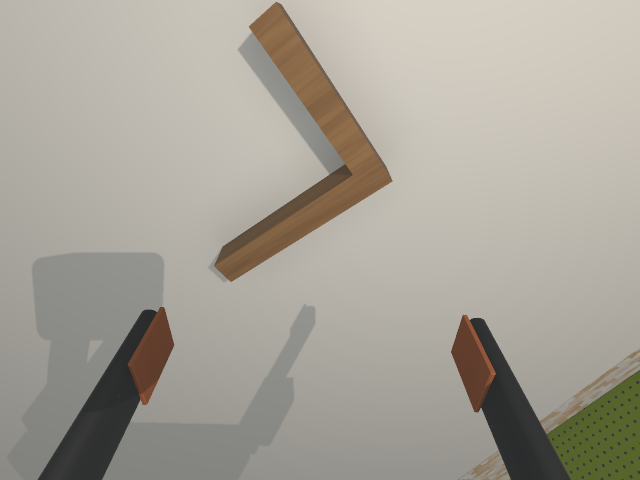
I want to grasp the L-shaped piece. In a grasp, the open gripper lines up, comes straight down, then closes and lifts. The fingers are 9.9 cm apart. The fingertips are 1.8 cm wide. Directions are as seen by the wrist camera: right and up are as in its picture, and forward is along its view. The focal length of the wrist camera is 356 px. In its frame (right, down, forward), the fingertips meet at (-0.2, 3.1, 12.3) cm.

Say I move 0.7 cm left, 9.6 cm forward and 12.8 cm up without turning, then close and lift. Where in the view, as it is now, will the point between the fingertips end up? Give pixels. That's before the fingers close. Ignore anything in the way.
(304, 82)

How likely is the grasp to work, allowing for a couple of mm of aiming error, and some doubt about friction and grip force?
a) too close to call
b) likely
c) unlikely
b
